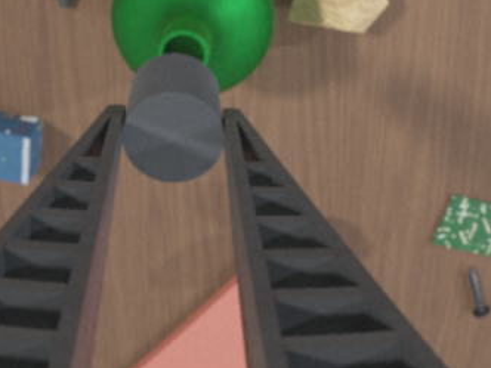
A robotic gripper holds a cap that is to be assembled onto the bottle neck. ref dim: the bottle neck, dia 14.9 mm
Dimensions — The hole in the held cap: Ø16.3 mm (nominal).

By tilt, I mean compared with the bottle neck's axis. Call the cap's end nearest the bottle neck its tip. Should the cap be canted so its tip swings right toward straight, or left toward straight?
Right
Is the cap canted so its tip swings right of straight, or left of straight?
Left
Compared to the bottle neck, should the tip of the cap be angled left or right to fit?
Right.
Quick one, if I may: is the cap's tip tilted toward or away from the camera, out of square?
Toward
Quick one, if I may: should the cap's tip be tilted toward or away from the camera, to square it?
Away
